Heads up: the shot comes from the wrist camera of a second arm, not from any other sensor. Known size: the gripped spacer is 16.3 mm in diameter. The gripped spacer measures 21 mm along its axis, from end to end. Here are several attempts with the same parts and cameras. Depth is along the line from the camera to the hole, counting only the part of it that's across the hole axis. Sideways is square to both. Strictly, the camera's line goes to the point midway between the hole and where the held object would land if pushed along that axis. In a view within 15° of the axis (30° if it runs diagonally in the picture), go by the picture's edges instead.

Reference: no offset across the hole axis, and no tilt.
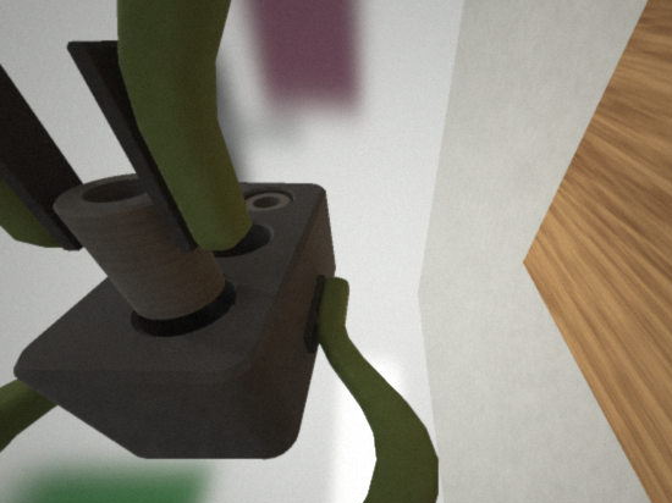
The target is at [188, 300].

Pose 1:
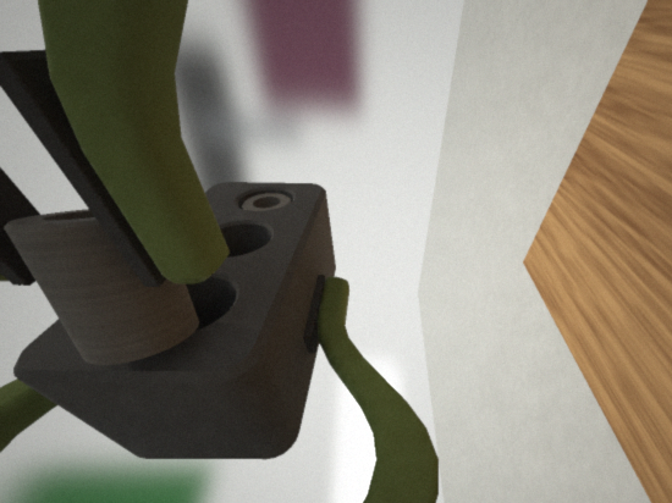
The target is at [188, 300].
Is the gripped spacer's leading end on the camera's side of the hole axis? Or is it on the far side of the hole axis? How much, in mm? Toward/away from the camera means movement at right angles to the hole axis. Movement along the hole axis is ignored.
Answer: Camera's side, 8 mm
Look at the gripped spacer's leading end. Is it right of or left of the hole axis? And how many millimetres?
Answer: Left, 9 mm
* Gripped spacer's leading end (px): [145, 335]

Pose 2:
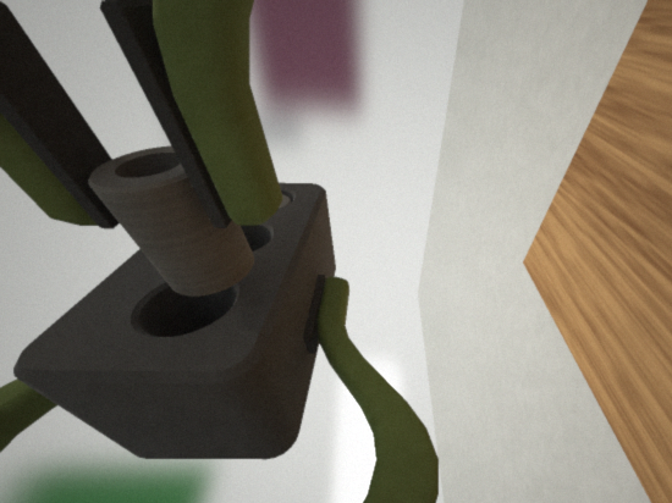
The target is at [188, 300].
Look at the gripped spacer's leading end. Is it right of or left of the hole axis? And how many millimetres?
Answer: Right, 7 mm
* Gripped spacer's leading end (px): [213, 267]

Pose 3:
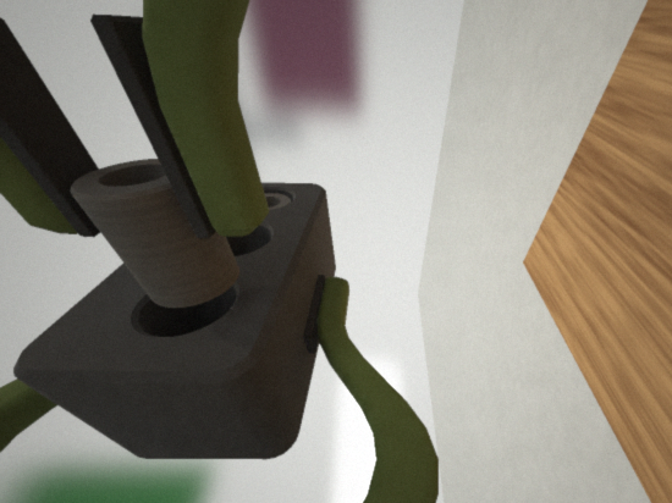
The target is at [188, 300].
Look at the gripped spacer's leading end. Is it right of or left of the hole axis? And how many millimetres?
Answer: Right, 3 mm
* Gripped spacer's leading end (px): [196, 279]

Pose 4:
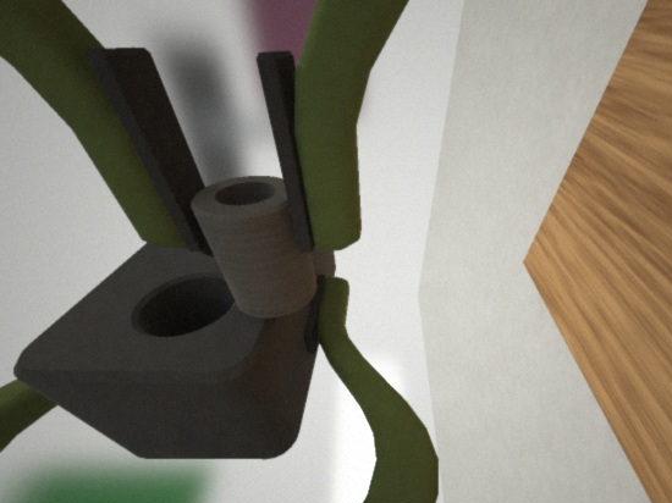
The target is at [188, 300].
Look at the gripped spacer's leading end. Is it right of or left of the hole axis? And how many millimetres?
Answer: Right, 16 mm
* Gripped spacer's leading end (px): [277, 289]

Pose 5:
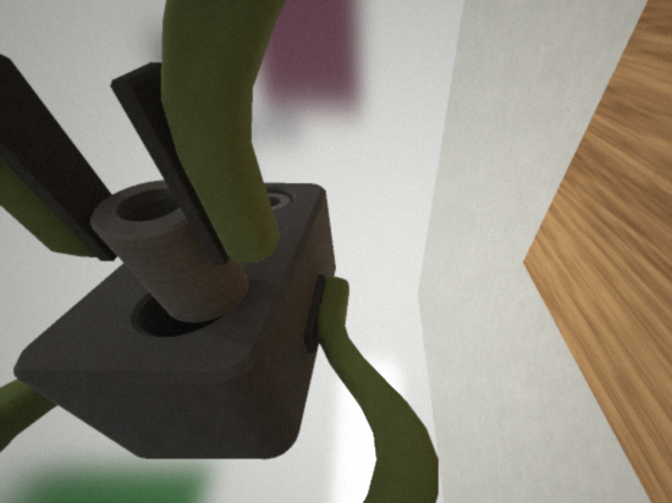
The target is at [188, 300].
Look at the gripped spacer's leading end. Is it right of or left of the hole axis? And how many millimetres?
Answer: Right, 4 mm
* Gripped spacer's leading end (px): [208, 291]

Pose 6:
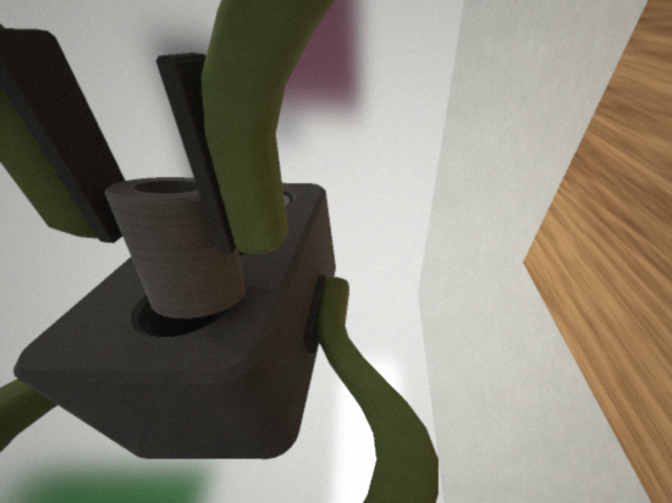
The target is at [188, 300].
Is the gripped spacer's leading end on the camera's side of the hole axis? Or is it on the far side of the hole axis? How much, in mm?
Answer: Camera's side, 4 mm
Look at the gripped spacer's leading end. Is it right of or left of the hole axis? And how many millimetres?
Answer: Right, 3 mm
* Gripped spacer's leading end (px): [201, 294]

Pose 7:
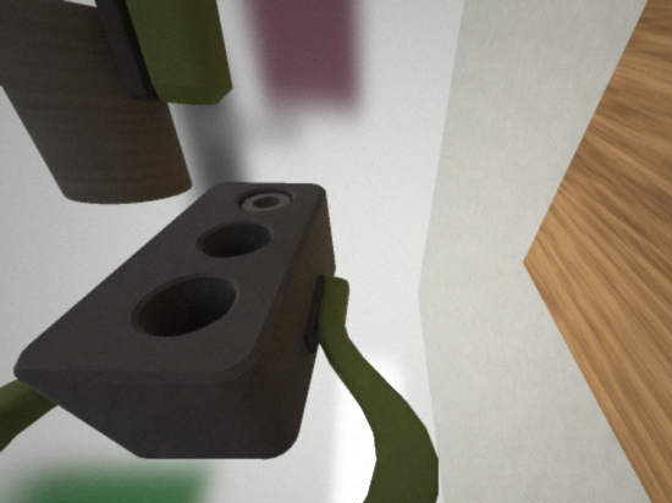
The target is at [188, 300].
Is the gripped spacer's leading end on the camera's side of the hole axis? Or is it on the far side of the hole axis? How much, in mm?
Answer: 0 mm
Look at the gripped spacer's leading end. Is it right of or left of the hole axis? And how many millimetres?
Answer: Right, 2 mm
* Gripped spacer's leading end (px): [133, 187]
